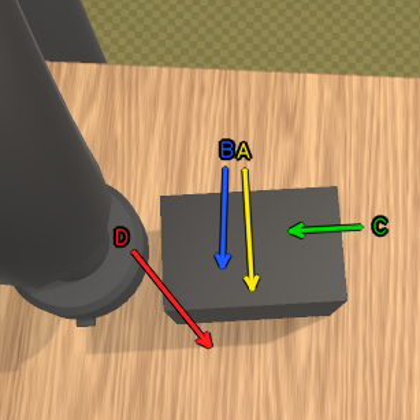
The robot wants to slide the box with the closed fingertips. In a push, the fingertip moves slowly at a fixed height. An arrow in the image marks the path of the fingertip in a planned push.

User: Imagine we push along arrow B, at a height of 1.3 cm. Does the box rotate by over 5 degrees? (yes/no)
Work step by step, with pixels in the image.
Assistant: The push goes from (225, 168) to (222, 266).
In the image, it goes mostly down.
The center of mass is at (251, 260). Projected to the push's height, it's at (250, 268).
The push's line passes left of the center of mass.
Pushing down, left of the center of mass, turns it counterclockwise.
Answer: yes
